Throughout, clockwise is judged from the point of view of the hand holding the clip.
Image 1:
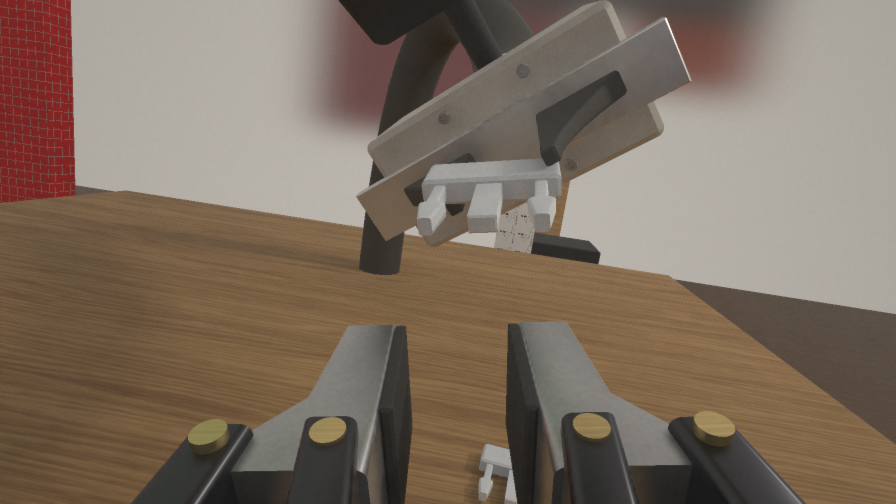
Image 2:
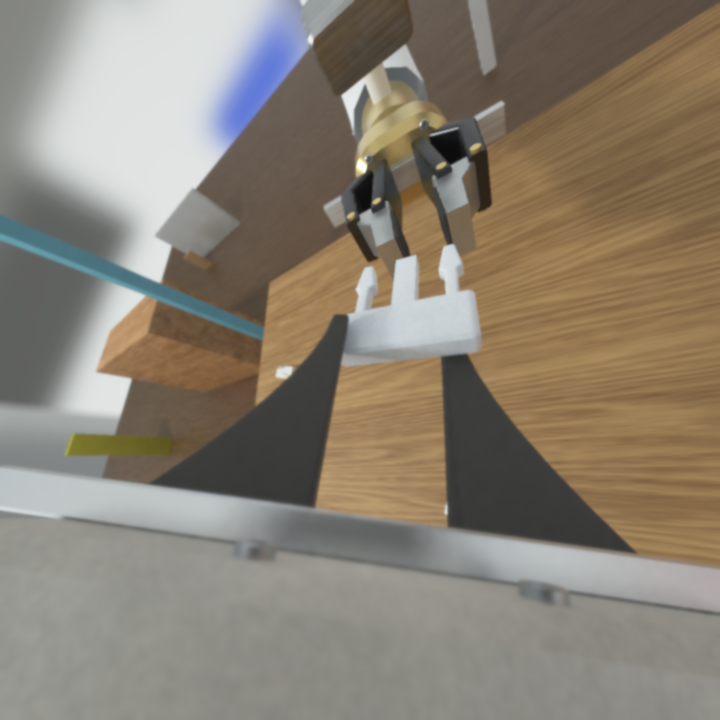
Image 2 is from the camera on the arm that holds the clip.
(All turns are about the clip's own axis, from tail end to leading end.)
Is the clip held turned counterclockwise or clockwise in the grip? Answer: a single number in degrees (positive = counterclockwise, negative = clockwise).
25.3
